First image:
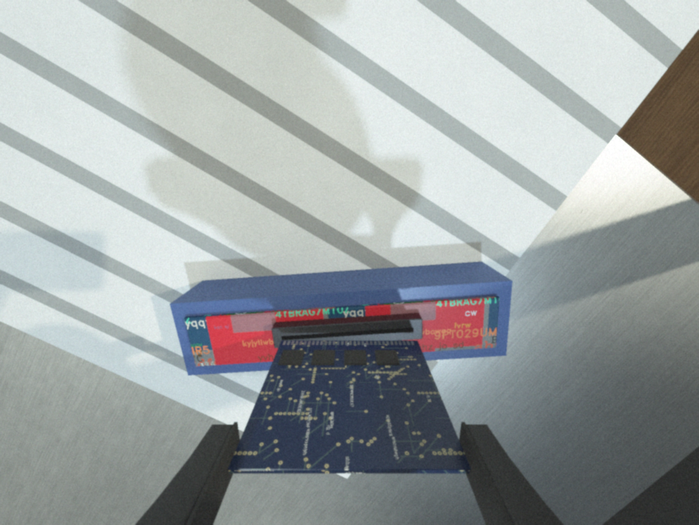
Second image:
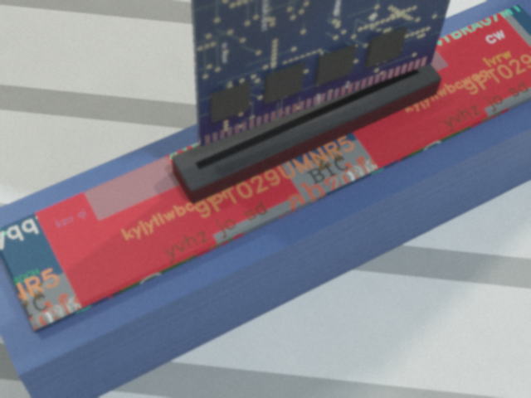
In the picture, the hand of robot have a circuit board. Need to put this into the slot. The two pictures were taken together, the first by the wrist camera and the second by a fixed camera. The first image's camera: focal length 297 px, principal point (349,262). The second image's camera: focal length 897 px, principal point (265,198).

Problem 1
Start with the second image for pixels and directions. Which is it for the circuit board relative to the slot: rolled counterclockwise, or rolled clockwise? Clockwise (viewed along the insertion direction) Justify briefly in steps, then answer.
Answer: Across its leading end, its midline runs from (203,143) to (426,62)
Matched to the slot, that would run from (207,150) to (421,56)
So it's rolled about 4° clockwise
Answer: Clockwise

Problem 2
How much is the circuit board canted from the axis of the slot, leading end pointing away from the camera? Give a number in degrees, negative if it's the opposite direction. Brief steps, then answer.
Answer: If it were straight, the circuit board would be seen about 37° from end-on
It's seen about 37° from end-on
Its back end leans 37 - 37 = 0°
Answer: 0

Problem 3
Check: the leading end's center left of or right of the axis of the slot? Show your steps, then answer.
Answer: Leading end at (318,101), slot at (311,115)
Gap along the axis ≈ 6.4 mm
Pushed straight in, it lands at (316,116)
Its miss has a component of 5.0 px right
Scale that way ≈ 3.79 px/mm
Offset = 5.0 / 3.79 = 1.3 mm
Answer: Right
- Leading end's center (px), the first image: (349,341)
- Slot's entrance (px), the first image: (347,334)
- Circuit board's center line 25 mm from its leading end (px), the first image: (349,374)
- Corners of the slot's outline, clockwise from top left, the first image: (282,336), (412,327), (412,331), (282,340)
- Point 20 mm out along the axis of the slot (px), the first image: (347,356)
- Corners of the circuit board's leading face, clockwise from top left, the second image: (202,140), (424,60), (427,65), (204,145)
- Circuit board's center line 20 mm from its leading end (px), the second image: (325,51)
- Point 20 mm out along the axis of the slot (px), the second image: (318,67)
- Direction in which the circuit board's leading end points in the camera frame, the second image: [-0.04, 0.51, 0.86]
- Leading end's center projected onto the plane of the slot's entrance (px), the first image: (349,335)

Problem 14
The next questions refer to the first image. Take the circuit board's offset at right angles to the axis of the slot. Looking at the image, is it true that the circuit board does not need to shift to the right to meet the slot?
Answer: Yes

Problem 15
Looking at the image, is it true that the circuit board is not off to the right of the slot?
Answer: No
